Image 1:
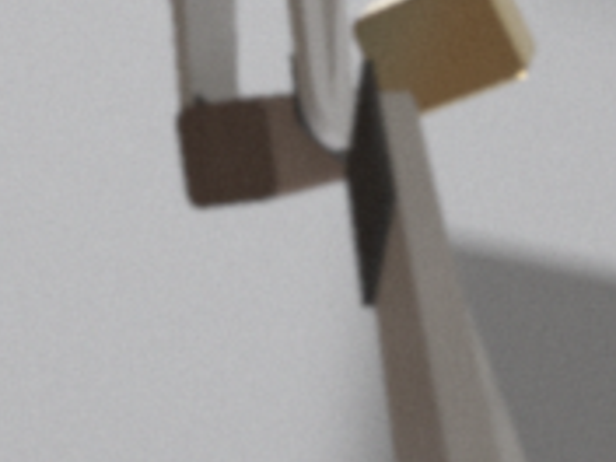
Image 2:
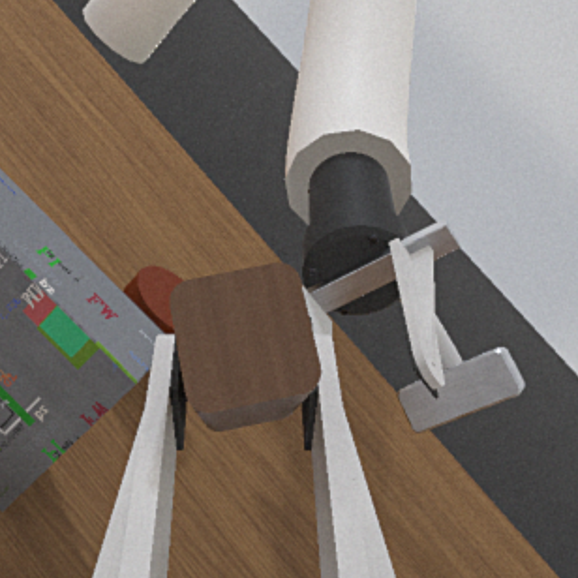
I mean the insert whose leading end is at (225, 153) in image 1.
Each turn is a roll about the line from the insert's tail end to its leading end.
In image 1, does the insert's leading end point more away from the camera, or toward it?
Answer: Toward
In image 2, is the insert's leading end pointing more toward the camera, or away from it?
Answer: Away
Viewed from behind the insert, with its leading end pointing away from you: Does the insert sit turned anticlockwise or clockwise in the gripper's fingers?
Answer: Anticlockwise
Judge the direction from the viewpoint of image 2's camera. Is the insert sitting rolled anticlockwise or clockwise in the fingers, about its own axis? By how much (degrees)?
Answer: Anticlockwise, 11.6°
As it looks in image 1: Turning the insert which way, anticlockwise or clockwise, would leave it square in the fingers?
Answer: Anticlockwise
